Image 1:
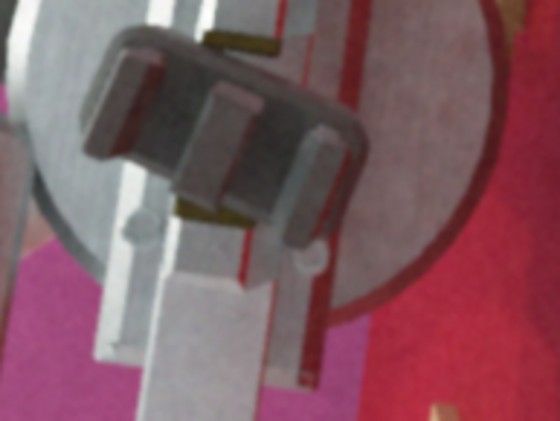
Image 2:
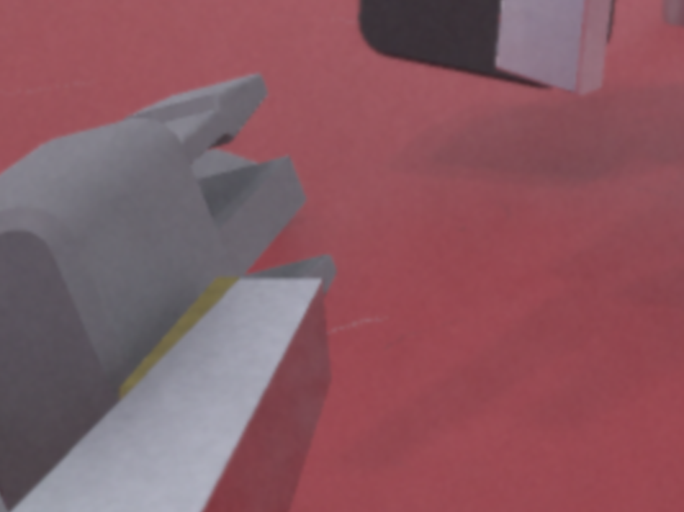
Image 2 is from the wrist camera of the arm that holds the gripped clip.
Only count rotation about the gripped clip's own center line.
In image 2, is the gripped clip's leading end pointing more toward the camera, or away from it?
Away
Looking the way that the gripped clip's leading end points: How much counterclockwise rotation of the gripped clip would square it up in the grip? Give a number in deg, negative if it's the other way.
-15
